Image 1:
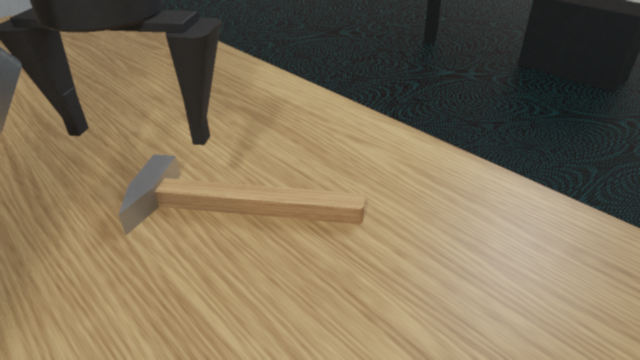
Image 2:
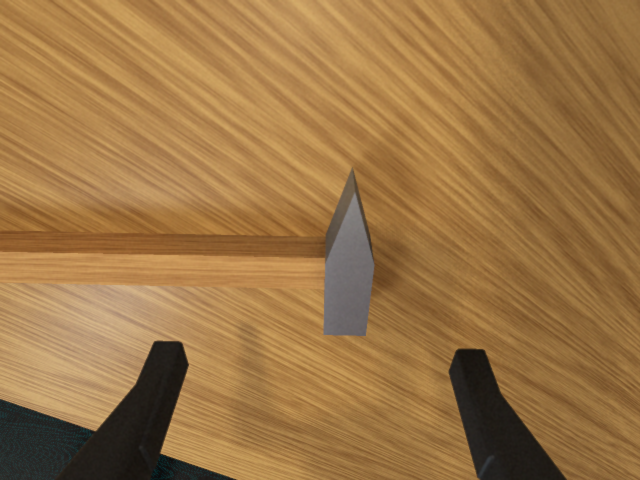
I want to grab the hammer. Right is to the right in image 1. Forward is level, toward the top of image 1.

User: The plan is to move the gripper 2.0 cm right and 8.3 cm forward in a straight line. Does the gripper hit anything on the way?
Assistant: No
